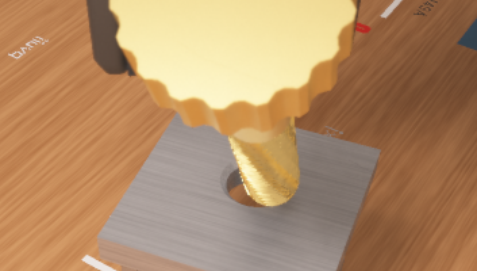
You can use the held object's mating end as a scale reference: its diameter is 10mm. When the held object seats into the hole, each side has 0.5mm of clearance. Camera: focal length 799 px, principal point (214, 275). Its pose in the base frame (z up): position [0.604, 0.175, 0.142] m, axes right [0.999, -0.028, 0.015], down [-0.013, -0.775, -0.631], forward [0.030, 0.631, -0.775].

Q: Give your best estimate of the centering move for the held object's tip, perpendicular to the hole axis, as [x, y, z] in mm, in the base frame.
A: [-2.4, 2.4, 0.0]
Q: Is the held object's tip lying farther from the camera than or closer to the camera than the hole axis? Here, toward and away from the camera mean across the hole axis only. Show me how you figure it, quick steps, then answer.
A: Tip at (271, 180), hole at (256, 180)
Gap along the axis ≈ 2.5 mm
Pushed straight in, it lands at (270, 190)
Its miss has a component of 8.2 px closer to the camera
Scale that way ≈ 3.91 px/mm
Offset = 8.2 / 3.91 = 2.1 mm
Answer: closer
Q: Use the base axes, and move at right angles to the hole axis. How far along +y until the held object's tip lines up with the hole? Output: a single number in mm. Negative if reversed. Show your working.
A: Move right ≈ -2.7 mm, along [0.99, -0.13, 0.00]
Move farther from the camera ≈ 2.1 mm, along [0.13, 0.99, 0.00]
y: -2.7 × -0.13 + 2.1 × 0.99 = 2.4 mm
Answer: +2.4
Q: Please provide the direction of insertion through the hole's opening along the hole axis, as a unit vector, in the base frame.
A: [0.00, 0.00, -1.00]
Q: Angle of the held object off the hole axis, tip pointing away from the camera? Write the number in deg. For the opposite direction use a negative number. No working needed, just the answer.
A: +30
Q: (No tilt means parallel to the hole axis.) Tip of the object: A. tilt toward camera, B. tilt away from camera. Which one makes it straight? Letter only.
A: A
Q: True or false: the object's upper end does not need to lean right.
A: false
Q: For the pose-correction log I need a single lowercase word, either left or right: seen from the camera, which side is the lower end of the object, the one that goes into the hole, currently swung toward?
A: right
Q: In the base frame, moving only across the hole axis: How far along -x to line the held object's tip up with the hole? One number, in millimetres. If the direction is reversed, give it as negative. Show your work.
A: Move right ≈ -2.7 mm, along [0.99, -0.13, 0.00]
Move farther from the camera ≈ 2.1 mm, along [0.13, 0.99, 0.00]
x: -2.7 × 0.99 + 2.1 × 0.13 = -2.4 mm
Answer: +2.4
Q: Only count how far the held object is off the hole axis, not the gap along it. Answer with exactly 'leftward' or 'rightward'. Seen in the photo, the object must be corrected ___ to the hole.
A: leftward
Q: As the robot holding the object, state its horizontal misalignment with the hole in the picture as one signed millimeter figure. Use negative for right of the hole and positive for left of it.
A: -2.7 mm
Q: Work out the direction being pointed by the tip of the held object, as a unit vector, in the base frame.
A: [0.15, 0.49, -0.86]
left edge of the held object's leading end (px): (245, 178)
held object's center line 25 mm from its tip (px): (262, 132)
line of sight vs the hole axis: 46°
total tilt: 31°
